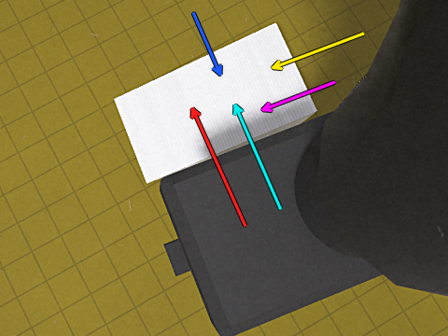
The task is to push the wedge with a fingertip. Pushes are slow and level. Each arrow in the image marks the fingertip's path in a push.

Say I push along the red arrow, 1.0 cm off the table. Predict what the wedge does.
It slides, and turns clockwise by about 30° (seen from above).
